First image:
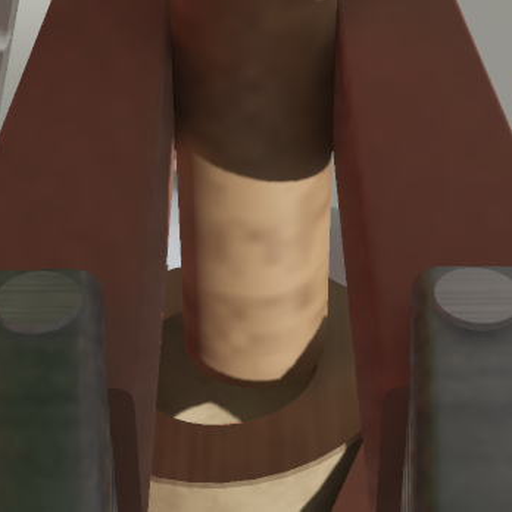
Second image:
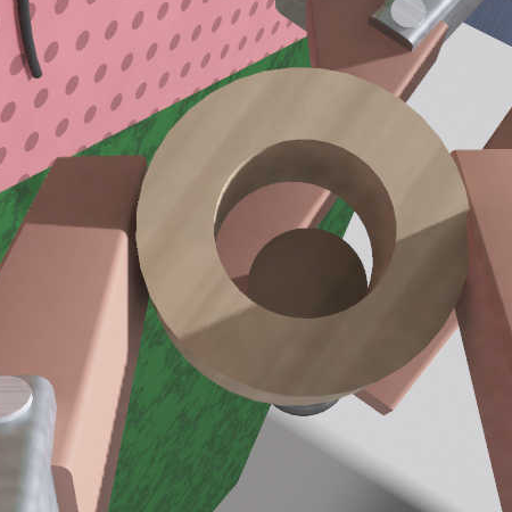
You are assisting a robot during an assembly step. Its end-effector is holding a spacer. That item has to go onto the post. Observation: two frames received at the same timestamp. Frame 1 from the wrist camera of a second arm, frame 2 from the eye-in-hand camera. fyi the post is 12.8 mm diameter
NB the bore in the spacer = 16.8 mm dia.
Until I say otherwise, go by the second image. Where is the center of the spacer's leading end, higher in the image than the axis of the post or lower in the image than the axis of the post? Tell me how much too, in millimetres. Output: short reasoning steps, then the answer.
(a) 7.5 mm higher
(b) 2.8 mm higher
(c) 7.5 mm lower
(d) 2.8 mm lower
Leading end at x=293, y=258, post at x=307, y=286
Gap along the axis ≈ 1.4 mm
Pushed straight on, it lands at x=293, y=261
Its miss has a component of 25.7 px up in the image
Scale that way ≈ 9.26 px/mm
Offset = 25.7 / 9.26 = 2.8 mm
Answer: b
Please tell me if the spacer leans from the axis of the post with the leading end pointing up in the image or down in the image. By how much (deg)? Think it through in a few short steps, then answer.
Leading end at x=293, y=258
10 mm back along its center line: x=301, y=239
If it were straight, that would be at x=292, y=240
The difference has a component of 1.8 px up in the image
At about 10.19 px/mm, that's 1.8 / 10.19 = 0.2 mm
Its back end leans asin(0.2 / 10) = 1° that way, so its leading end points down in the image
Answer: 1 degree down
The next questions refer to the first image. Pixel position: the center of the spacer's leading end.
x=224, y=359
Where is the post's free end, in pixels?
x=255, y=337
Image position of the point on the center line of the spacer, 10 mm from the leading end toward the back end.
x=232, y=442
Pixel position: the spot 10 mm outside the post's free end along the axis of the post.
x=255, y=416
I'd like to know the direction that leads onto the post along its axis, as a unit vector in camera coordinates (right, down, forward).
[-0.02, -0.83, -0.55]
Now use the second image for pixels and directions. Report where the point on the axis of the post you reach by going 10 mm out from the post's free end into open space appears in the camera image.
x=308, y=271
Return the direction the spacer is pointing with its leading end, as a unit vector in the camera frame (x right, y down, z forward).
[-0.07, 0.18, 0.98]
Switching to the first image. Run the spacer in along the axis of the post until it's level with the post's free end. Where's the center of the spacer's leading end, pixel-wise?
x=224, y=348
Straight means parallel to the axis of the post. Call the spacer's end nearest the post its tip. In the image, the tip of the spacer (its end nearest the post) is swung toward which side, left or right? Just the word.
left
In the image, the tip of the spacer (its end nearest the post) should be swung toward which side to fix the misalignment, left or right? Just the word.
right
